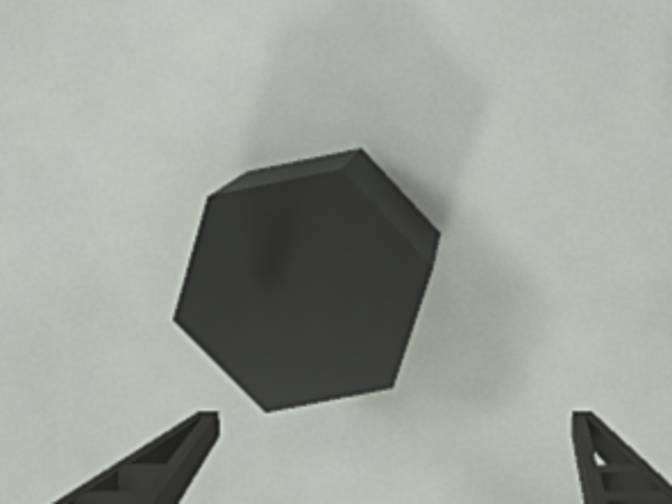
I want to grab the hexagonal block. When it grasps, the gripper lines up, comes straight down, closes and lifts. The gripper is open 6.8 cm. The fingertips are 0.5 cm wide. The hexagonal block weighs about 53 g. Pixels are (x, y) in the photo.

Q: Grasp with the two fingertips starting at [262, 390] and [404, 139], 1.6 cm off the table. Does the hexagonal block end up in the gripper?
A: Yes
